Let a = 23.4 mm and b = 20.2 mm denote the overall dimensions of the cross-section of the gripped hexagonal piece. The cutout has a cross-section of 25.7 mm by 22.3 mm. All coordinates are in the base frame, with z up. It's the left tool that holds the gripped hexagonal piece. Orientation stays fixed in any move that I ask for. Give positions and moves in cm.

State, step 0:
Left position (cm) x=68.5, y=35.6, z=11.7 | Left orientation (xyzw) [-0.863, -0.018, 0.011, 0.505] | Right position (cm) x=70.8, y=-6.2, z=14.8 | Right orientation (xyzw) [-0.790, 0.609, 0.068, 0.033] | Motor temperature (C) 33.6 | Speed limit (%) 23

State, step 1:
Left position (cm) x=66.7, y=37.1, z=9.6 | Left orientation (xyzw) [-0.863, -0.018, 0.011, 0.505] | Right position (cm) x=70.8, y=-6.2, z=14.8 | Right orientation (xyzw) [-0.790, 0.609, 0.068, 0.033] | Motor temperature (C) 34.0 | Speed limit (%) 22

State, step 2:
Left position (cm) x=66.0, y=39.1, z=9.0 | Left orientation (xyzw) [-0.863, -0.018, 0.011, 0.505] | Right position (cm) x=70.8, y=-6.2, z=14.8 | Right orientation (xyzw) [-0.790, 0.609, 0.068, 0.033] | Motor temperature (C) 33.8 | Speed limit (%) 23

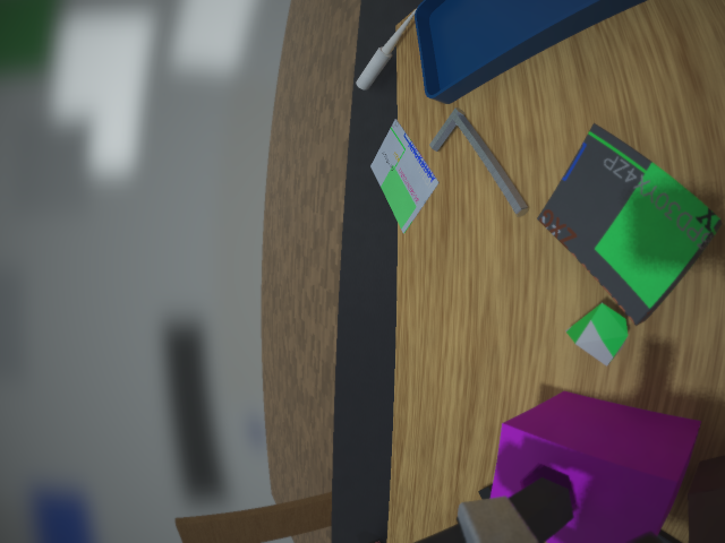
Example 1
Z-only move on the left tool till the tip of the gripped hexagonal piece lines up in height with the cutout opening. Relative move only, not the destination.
x=0.0, y=0.0, z=-0.6
